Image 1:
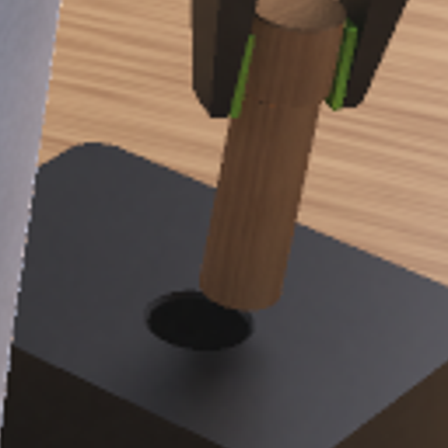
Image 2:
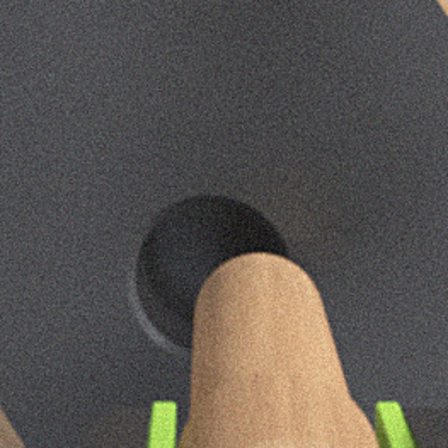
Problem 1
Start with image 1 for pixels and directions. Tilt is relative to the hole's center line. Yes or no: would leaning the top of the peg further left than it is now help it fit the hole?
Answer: yes
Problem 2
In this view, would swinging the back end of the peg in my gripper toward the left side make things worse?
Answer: No
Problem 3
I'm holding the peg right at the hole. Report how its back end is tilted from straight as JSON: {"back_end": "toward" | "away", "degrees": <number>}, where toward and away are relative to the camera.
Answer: {"back_end": "toward", "degrees": 2}
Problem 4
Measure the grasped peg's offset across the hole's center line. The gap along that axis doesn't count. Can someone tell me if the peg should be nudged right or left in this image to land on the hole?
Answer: It should be nudged left.
